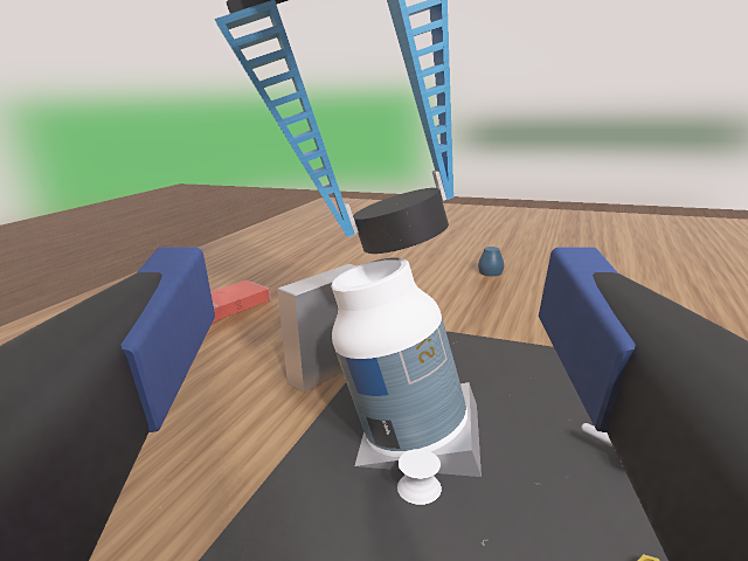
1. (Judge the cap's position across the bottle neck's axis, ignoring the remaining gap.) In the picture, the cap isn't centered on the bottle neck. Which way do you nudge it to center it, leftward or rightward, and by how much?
Leftward, 25 mm
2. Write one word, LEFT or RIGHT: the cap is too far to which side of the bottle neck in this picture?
RIGHT
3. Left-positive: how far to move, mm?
25 mm
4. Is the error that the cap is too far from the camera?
Yes
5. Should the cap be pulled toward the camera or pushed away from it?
pulled
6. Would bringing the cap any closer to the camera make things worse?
No
